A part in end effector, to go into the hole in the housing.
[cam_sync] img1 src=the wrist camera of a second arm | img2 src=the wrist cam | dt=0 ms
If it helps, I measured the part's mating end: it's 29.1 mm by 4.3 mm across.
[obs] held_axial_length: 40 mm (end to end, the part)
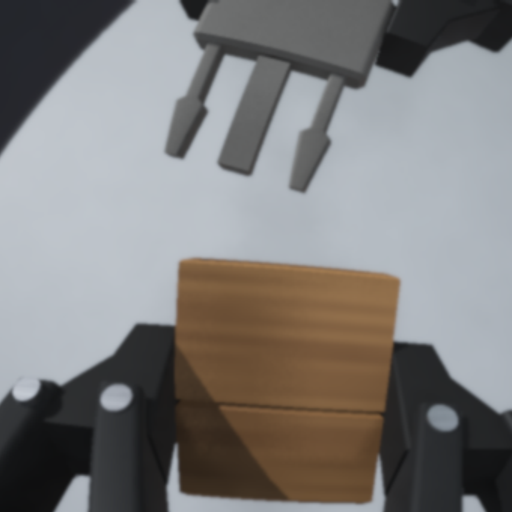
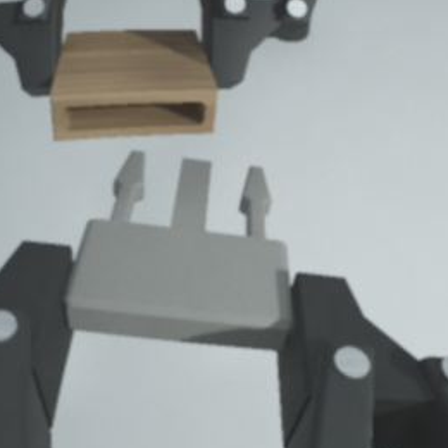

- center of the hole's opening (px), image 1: (290, 265)
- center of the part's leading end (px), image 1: (233, 171)
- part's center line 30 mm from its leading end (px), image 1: (292, 25)
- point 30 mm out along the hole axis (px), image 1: (310, 93)
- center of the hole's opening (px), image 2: (134, 115)
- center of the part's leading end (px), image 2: (196, 167)
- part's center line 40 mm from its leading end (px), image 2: (176, 328)
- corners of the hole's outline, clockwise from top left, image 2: (62, 107), (206, 101), (204, 125), (63, 131)
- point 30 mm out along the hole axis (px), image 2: (141, 200)
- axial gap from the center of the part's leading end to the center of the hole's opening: 15.6 mm
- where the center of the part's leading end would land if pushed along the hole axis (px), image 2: (186, 128)
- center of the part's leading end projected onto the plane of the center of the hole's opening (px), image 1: (225, 259)
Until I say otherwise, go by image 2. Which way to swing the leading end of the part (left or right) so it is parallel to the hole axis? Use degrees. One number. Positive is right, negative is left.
-12
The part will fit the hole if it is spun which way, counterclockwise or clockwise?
counterclockwise
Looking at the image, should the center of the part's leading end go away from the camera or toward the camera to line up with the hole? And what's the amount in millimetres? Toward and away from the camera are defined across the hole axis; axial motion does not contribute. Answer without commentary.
toward, 5.4 mm
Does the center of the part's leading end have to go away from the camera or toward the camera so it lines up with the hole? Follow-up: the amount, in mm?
toward, 5.4 mm
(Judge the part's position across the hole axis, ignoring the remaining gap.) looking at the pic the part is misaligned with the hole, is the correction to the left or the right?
to the left
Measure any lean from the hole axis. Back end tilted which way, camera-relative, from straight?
Toward the camera.
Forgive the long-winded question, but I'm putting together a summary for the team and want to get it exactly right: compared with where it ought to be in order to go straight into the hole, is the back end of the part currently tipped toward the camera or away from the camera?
Toward
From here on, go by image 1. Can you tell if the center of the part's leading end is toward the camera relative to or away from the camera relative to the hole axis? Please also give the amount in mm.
away, 4.4 mm
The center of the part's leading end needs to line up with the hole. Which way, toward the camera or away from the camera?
toward
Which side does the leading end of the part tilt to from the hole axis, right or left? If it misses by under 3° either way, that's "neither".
left
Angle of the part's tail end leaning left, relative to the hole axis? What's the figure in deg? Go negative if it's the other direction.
-12
